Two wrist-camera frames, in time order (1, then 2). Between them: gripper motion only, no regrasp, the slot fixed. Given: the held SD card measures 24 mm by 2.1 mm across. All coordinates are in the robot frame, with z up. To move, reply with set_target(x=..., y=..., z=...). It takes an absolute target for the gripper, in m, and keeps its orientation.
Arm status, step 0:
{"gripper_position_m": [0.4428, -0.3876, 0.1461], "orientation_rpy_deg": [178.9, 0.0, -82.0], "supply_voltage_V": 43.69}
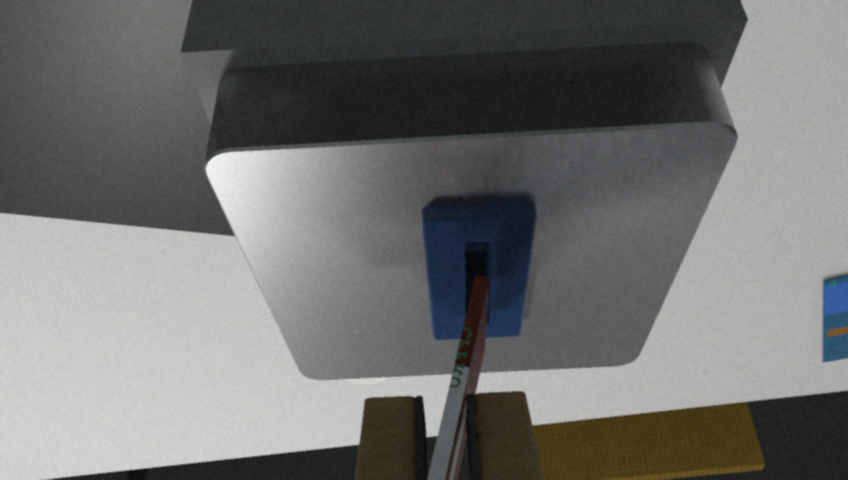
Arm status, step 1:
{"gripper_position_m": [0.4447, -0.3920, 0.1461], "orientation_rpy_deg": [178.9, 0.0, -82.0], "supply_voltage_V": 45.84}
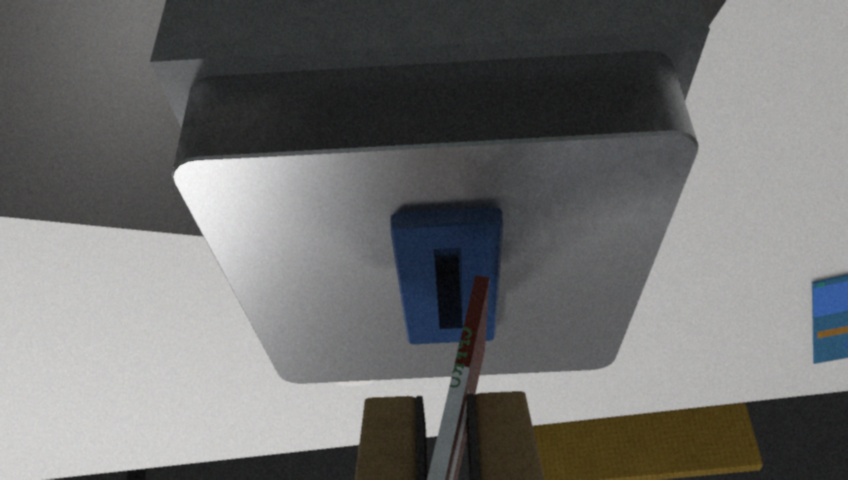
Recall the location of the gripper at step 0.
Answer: [0.4428, -0.3876, 0.1461]
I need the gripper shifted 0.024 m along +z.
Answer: set_target(x=0.4447, y=-0.3920, z=0.1701)
